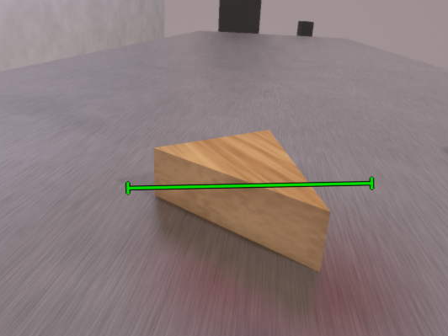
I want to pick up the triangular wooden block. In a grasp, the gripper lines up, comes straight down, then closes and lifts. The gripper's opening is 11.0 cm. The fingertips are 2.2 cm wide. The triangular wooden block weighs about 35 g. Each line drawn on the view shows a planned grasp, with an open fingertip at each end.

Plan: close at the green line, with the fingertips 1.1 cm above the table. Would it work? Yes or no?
Yes
